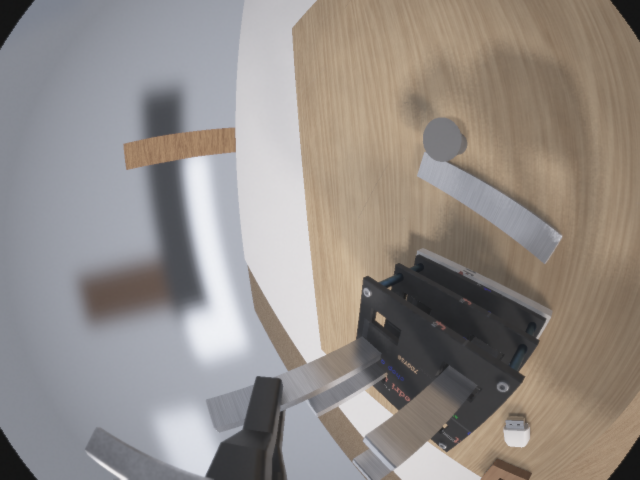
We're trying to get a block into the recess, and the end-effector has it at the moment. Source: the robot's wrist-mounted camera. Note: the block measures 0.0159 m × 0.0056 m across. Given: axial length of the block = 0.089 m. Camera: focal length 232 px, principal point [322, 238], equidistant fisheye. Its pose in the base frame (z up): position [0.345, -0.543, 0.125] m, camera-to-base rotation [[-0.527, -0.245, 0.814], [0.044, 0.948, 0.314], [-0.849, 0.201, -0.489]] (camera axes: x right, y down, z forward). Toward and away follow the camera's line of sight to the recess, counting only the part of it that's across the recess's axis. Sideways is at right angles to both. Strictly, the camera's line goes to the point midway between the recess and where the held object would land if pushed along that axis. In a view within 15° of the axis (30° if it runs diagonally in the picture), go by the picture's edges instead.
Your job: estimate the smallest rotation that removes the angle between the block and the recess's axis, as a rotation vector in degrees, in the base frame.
[0, 0, 0]
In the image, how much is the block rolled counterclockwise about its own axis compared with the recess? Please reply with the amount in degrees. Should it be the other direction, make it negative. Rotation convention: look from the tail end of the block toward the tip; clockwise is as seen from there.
0
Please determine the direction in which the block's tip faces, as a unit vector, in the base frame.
[0.00, 0.00, -1.00]
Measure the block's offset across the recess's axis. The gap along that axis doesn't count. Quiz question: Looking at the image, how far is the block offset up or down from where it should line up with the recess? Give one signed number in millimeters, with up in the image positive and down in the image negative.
-6 mm
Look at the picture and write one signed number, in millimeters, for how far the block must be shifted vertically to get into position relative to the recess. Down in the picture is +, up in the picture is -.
-6 mm
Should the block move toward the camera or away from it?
toward
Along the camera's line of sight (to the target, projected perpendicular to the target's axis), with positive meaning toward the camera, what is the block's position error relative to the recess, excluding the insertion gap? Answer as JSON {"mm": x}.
{"mm": -17}
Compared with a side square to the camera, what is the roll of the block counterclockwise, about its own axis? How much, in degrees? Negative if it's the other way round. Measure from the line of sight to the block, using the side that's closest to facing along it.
+30
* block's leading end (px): [371, 347]
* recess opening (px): [384, 326]
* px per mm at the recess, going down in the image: 1.9
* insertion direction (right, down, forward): [0.85, -0.20, 0.49]
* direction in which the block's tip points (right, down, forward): [0.85, -0.20, 0.49]
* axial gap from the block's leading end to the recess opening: 2 mm
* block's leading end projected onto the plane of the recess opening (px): [374, 345]
